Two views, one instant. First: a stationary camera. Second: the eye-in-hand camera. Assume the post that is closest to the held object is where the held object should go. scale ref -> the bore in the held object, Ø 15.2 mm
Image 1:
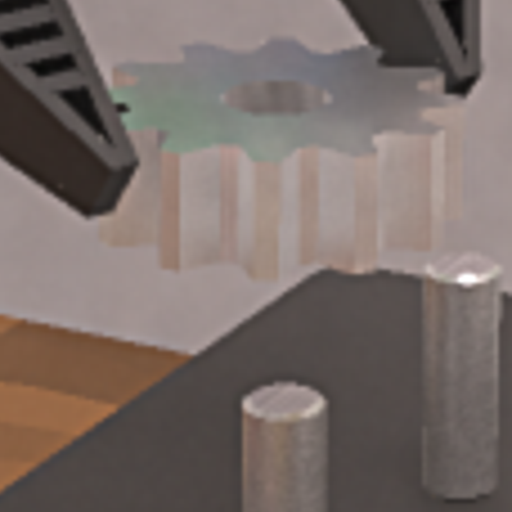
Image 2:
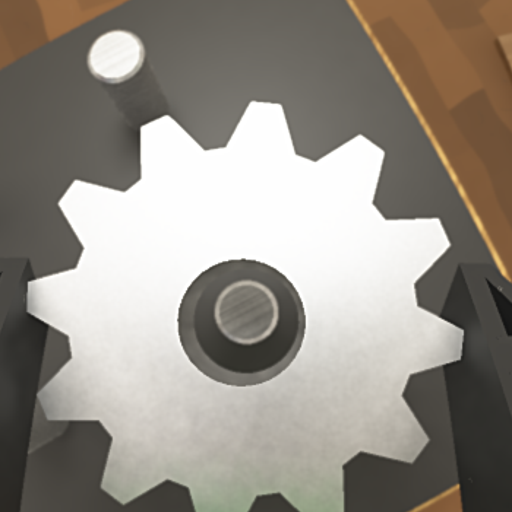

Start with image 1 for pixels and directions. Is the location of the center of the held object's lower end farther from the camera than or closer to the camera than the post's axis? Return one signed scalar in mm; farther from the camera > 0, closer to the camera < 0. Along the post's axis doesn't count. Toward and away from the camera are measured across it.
0.8

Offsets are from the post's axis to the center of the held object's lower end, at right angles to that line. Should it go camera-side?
Yes.

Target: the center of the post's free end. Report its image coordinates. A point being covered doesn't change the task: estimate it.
(284, 398)

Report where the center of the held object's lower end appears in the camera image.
(275, 211)

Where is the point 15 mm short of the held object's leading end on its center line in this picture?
(275, 112)

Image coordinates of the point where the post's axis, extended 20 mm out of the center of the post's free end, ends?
(284, 270)

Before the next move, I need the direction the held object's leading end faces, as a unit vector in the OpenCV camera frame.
[-0.04, 0.96, 0.29]

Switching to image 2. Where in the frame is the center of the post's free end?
(246, 312)

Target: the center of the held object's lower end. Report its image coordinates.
(246, 321)

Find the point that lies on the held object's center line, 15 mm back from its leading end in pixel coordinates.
(242, 322)

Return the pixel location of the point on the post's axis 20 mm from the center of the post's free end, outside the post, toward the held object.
(243, 311)

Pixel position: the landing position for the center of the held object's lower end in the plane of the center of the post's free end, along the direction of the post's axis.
(250, 319)

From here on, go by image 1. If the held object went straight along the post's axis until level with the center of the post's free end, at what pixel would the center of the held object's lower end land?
(274, 396)
